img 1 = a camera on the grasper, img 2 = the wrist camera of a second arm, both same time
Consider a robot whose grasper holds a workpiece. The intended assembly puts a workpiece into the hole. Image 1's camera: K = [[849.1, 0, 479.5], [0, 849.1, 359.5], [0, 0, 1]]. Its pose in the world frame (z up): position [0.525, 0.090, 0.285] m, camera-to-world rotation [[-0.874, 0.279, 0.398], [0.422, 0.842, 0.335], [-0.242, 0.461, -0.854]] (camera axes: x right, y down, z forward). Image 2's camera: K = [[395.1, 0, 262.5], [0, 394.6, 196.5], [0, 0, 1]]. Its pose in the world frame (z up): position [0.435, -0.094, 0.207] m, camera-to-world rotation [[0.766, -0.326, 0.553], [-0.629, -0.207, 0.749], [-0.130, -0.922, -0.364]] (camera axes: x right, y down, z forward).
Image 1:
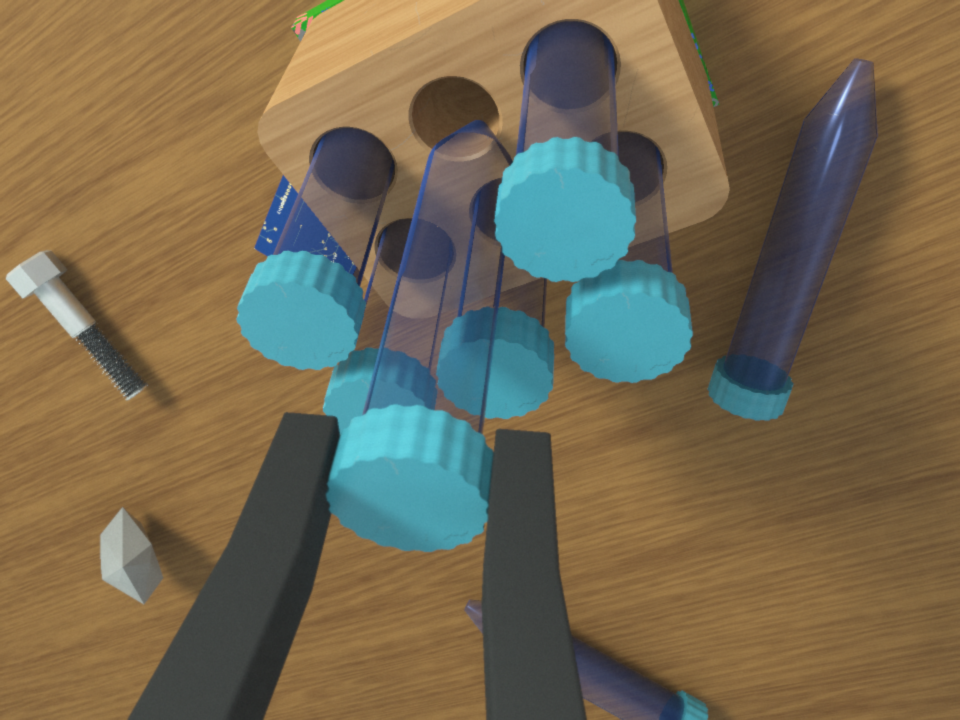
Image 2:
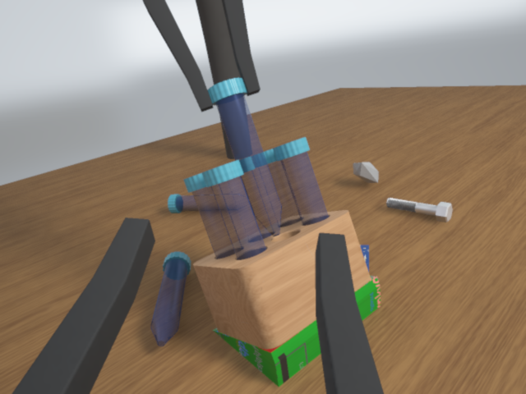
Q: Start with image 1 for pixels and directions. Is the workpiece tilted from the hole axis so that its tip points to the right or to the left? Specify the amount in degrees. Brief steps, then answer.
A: Tip at (478, 129)
50 mm back along its center line: (455, 252)
If it were straight, that would be at (457, 251)
The difference has a component of 1.8 px to the left
At about 4.67 px/mm, that's 1.8 / 4.67 = 0.4 mm
Its rear end leans asin(0.4 / 50) = 0° that way
Answer: 0°

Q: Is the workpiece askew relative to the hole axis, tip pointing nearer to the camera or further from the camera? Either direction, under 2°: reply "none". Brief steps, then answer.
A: If it were straight, the workpiece would be seen about 31° from end-on
It's seen about 31° from end-on
Its rear end leans 31 - 31 = 0°
Answer: none

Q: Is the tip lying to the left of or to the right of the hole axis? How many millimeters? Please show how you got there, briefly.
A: Tip at (478, 129), hole at (455, 120)
Gap along the axis ≈ 2.4 mm
Pushed straight in, it lands at (479, 124)
Its miss has a component of 24.4 px to the right
Scale that way ≈ 3.9 px/mm
Offset = 24.4 / 3.9 = 6.3 mm
Answer: 6.3 mm right

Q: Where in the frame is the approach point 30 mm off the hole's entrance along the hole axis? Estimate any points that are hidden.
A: (441, 187)

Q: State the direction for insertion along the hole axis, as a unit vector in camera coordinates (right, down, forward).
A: [0.09, -0.71, 0.70]

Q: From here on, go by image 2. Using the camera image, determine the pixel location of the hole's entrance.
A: (285, 235)

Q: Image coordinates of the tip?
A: (276, 235)

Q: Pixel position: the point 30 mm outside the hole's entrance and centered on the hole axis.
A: (272, 197)

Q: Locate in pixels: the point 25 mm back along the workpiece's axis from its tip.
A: (265, 203)

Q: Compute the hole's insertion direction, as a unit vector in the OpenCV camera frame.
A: [0.33, 0.94, 0.10]

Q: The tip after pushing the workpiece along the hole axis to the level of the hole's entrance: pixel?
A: (277, 238)
